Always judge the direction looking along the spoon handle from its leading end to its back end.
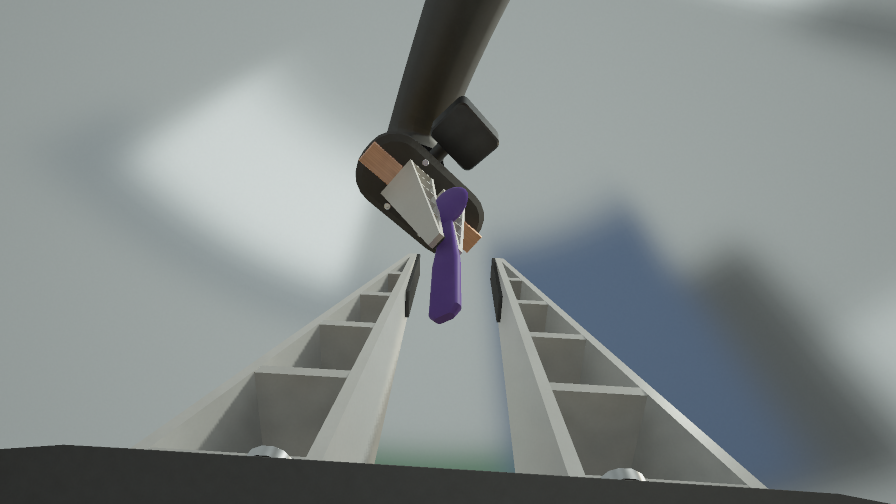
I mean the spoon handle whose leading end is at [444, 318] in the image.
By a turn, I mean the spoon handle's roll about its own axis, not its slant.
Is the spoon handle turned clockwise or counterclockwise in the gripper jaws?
clockwise
